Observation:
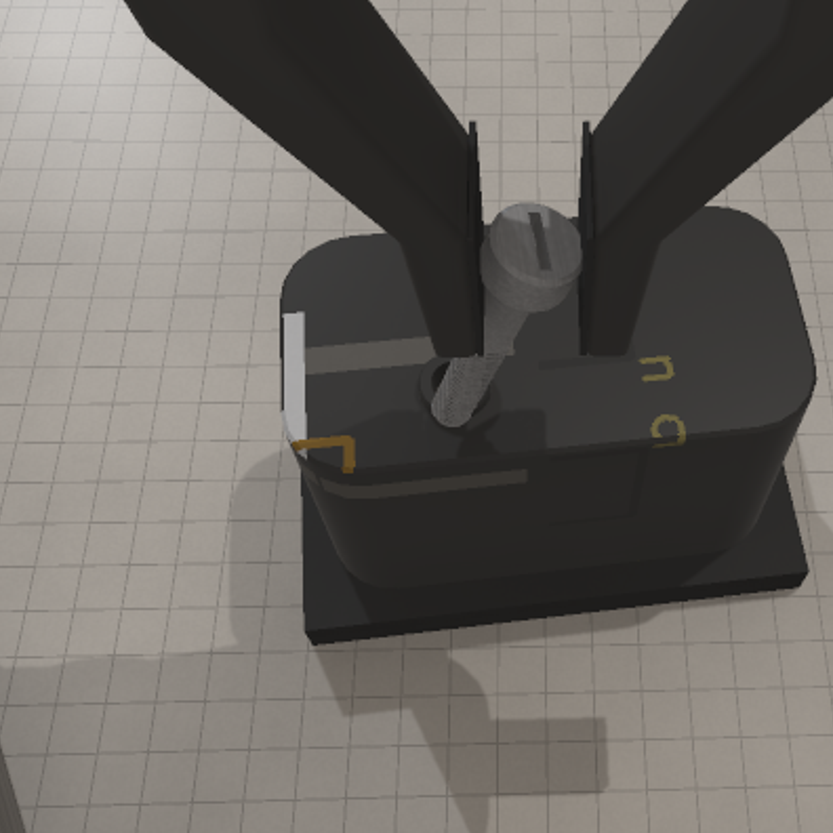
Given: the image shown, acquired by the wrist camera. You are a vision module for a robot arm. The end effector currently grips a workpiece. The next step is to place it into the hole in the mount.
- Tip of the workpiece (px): (450, 409)
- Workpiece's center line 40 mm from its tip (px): (534, 252)
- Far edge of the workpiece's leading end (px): (448, 391)
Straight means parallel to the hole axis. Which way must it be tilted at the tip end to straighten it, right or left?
right
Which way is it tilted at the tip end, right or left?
left
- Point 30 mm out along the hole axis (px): (438, 259)
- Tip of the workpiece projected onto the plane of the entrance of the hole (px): (451, 412)
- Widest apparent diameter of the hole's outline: 47 px
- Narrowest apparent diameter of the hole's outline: 40 px
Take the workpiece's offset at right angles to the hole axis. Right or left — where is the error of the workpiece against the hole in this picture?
Left
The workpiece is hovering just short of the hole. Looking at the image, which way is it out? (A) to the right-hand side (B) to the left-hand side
B
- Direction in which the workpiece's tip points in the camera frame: [-0.34, 0.44, 0.83]
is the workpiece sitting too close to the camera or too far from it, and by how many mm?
too close to the camera, 5.1 mm
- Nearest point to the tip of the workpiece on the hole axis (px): (454, 377)
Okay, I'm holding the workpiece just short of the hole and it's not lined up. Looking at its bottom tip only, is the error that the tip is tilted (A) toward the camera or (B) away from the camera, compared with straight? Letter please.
B
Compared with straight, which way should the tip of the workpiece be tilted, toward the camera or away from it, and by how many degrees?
Toward the camera, 3°
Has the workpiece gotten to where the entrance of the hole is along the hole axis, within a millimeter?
Yes
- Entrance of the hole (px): (454, 381)
